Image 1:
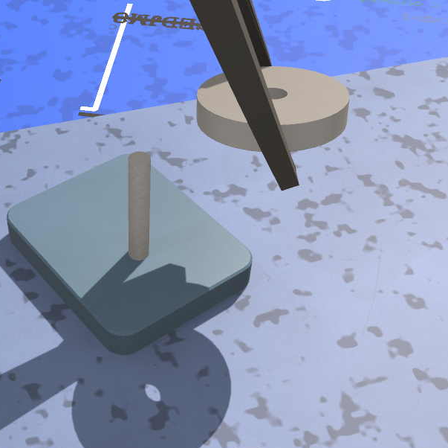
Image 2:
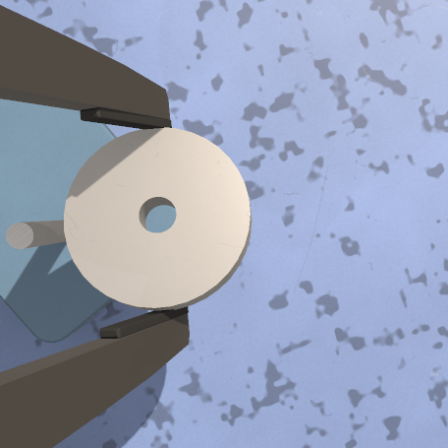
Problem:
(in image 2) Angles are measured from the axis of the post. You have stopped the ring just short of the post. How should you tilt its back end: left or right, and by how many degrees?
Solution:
Right, 3°
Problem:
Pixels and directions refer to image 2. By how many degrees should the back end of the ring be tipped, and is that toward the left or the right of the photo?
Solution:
3°, toward the right.
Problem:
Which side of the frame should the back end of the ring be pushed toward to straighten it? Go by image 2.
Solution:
Right
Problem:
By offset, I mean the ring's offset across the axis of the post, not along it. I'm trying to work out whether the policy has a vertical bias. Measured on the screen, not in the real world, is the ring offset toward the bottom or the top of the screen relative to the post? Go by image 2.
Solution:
Top
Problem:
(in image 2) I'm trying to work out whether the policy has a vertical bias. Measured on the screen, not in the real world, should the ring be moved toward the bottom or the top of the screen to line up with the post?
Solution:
Bottom
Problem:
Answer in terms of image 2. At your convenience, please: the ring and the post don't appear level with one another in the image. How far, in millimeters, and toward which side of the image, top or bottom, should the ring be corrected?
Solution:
Toward the bottom, 3.5 mm
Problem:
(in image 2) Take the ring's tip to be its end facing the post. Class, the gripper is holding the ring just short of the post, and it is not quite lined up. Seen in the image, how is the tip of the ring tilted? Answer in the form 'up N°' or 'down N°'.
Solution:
down 13°
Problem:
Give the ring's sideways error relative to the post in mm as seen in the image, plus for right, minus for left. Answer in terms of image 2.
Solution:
+36.4 mm
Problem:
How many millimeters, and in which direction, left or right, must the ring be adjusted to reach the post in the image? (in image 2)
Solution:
36.4 mm, left
